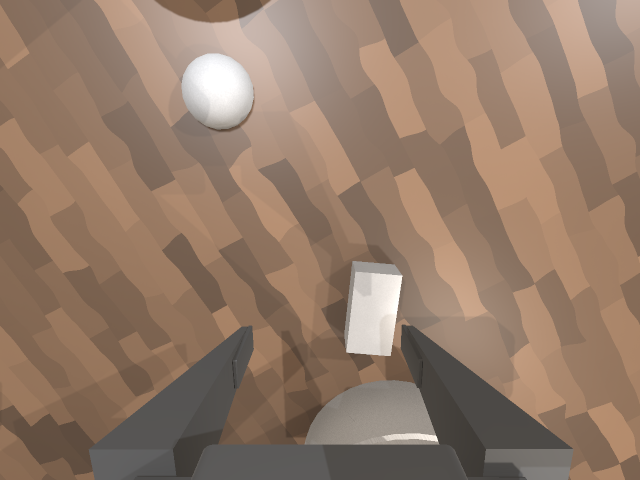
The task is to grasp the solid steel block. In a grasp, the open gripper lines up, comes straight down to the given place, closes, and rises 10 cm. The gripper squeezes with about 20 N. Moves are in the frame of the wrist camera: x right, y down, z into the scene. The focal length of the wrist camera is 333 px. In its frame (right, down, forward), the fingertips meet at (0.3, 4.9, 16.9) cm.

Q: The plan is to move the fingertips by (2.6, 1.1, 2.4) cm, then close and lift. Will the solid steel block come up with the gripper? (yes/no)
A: no

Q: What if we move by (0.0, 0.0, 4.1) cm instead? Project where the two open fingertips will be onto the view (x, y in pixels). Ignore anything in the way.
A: (266, 318) and (385, 317)

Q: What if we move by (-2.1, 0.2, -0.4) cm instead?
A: (209, 344) and (360, 343)
